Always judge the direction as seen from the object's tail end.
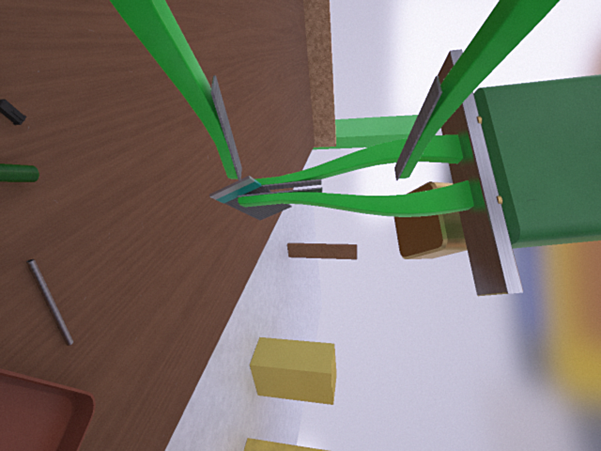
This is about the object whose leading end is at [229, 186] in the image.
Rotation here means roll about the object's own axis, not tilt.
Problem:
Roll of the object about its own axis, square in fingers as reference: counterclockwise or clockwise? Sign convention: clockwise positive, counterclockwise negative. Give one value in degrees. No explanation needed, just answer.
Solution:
12
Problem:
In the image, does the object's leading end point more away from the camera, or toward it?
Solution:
toward
